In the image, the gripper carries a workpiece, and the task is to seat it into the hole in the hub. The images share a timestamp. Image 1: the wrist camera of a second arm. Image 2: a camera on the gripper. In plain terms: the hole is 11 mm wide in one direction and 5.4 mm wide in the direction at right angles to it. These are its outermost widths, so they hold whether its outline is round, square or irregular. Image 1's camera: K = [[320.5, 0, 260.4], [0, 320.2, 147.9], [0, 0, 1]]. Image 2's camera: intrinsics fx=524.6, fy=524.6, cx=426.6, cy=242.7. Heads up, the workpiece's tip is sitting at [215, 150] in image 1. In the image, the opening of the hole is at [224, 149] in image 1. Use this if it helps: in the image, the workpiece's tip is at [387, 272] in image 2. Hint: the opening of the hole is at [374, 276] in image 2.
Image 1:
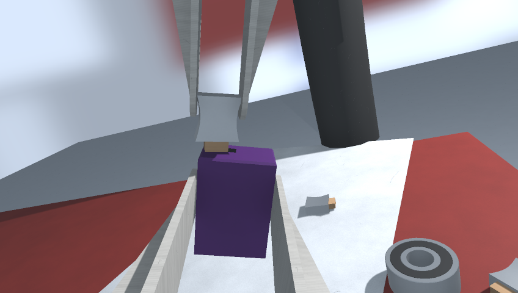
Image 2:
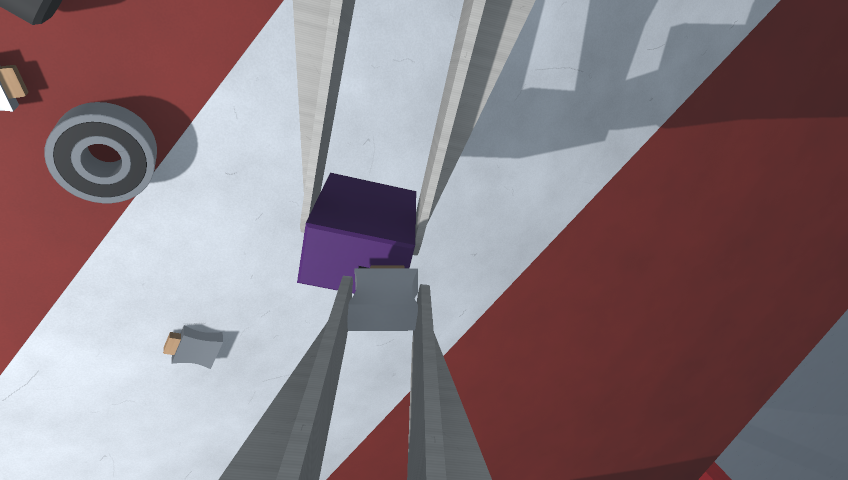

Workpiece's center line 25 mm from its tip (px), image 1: [218, 96]
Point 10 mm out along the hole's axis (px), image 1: [225, 129]
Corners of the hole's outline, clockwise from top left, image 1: [213, 147], [236, 148], [235, 152], [212, 150]
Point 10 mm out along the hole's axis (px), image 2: [371, 292]
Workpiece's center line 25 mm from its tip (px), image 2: [382, 316]
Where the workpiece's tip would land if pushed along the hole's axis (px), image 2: [387, 271]
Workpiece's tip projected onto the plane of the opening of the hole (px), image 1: [215, 150]
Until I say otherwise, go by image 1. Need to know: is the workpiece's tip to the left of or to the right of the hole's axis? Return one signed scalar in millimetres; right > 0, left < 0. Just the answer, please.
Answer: -4
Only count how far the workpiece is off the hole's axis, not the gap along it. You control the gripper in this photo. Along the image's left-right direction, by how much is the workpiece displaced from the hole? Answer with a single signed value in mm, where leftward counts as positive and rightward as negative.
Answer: +4 mm
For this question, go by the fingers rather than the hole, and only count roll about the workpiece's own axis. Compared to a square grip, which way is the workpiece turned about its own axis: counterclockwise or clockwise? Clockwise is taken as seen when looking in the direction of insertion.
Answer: Counterclockwise
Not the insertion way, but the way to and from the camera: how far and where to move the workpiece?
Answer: 2 mm farther from the camera
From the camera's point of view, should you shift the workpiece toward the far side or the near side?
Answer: The far side
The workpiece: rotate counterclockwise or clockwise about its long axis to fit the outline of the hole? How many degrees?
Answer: Clockwise, 13°
